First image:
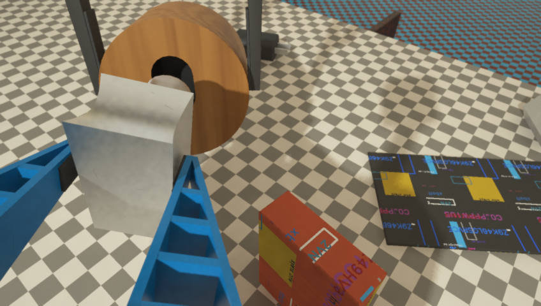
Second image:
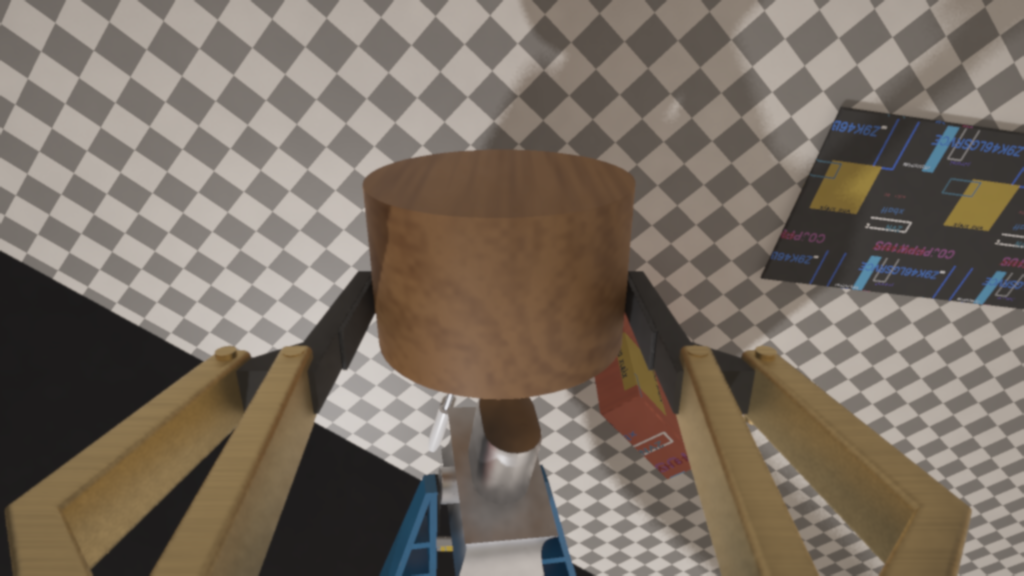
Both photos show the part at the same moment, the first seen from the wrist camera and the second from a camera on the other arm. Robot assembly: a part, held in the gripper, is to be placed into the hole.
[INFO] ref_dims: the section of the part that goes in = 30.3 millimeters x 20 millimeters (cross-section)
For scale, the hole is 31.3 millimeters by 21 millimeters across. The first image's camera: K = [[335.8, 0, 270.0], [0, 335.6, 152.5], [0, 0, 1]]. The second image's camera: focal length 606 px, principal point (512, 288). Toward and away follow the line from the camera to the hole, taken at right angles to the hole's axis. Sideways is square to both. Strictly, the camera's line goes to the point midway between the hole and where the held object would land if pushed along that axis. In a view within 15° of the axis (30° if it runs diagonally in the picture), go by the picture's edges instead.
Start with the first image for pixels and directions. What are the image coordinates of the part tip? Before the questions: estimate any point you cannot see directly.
(170, 102)
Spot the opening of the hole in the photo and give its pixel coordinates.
(173, 85)
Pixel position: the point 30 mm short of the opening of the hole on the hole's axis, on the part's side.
(163, 110)
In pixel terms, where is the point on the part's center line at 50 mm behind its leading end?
(128, 190)
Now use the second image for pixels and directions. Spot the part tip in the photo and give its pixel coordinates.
(509, 417)
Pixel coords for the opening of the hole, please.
(498, 338)
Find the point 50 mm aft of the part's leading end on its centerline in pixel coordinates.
(488, 506)
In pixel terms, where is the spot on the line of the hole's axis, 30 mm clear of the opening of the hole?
(499, 416)
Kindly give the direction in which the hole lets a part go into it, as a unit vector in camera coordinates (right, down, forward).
[0.00, -0.91, -0.41]
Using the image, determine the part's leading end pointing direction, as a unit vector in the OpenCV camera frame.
[0.16, -0.79, -0.59]
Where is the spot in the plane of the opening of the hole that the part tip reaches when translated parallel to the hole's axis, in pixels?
(509, 342)
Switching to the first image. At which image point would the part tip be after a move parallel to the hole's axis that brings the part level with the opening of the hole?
(179, 80)
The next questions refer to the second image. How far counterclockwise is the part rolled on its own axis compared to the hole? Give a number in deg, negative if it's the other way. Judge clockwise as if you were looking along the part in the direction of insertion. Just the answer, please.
-12
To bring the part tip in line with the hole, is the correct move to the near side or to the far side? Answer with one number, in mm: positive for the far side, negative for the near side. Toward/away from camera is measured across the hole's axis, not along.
+3.0
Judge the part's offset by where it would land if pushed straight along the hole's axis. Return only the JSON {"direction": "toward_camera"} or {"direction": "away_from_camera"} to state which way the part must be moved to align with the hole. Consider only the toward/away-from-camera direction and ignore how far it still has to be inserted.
{"direction": "away_from_camera"}
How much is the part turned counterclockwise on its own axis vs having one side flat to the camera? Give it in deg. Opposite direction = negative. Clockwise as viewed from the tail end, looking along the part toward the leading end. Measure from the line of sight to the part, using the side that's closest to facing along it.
-21
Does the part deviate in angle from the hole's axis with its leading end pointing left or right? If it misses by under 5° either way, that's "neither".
right
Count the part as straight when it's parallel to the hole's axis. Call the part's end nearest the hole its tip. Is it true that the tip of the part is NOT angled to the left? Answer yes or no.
yes
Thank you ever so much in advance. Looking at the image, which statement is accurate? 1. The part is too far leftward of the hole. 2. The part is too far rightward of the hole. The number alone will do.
2
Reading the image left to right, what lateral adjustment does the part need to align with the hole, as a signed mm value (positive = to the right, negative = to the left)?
-3.3 mm
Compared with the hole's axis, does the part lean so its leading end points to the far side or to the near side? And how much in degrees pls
near side, 12°
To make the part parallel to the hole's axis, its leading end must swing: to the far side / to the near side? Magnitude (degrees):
far side, 12°
